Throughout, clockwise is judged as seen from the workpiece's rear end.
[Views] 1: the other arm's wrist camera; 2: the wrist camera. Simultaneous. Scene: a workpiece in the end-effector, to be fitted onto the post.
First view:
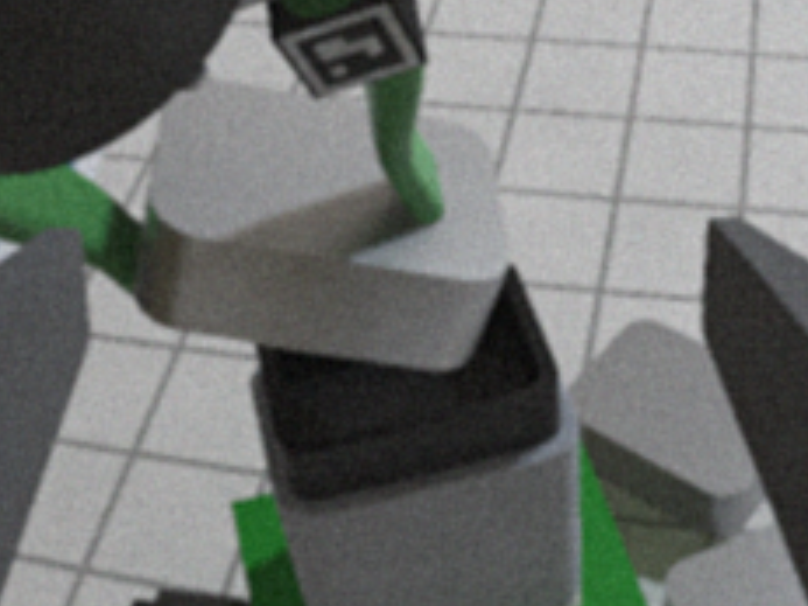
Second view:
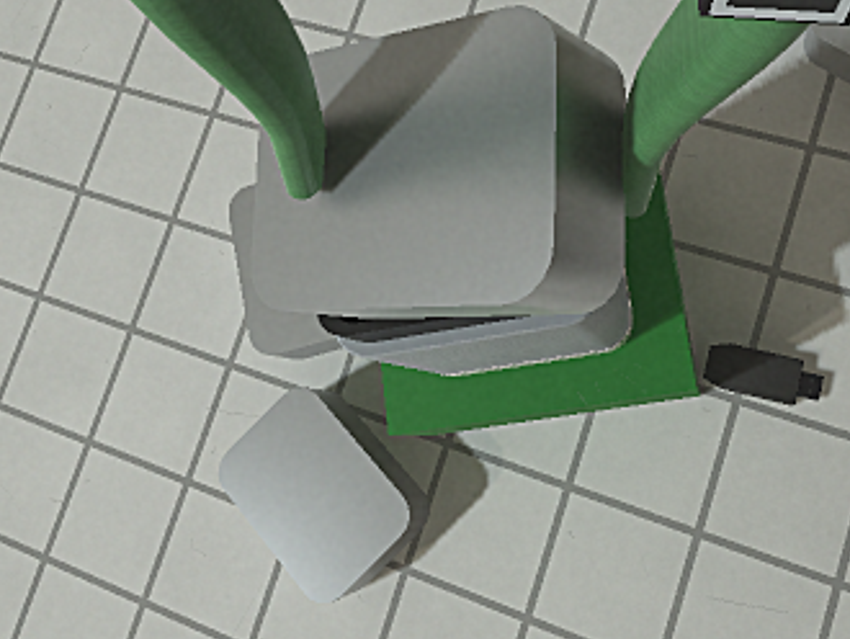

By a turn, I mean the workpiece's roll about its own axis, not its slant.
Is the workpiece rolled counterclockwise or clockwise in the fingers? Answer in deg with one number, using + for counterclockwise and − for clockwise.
+2
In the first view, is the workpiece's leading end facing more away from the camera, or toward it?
Away
